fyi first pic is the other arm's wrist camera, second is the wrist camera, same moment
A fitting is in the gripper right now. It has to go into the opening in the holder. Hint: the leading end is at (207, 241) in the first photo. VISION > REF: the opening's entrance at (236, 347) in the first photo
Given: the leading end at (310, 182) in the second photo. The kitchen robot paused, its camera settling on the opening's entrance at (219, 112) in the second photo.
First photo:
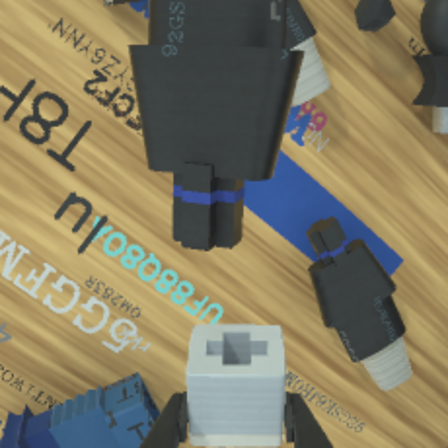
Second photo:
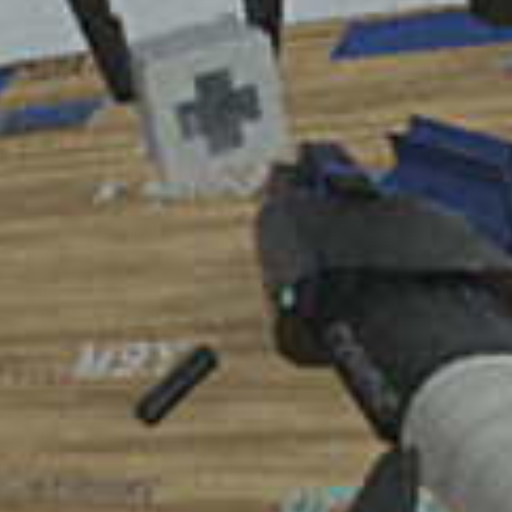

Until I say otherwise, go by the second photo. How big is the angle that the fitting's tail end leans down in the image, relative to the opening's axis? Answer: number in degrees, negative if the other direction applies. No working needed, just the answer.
6.3

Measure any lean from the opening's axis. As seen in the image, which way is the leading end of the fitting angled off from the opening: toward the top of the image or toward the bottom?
top

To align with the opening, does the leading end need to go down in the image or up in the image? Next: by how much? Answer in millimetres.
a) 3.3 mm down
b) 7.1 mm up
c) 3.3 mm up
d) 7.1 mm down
b

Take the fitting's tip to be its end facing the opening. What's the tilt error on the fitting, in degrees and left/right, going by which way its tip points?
1.9° right

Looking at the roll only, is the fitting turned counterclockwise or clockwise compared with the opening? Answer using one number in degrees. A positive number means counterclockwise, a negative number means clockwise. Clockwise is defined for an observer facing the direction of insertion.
-18.6

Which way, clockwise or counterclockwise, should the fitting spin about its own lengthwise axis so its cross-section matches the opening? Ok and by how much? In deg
18.6° counterclockwise
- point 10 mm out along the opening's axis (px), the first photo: (236, 314)
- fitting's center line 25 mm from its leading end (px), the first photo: (210, 142)
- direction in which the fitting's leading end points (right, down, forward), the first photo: [-0.04, 0.93, 0.37]
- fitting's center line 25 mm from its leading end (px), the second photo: (360, 246)
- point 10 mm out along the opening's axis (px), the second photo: (234, 126)
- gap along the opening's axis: 26.4 mm
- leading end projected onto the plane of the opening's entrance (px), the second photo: (263, 141)
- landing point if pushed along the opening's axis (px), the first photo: (209, 331)

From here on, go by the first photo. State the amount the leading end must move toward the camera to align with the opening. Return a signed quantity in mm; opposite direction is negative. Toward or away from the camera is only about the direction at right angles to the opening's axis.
8.3

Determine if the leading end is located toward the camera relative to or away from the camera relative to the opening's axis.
away

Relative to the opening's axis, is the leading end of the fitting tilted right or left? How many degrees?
2.8° left
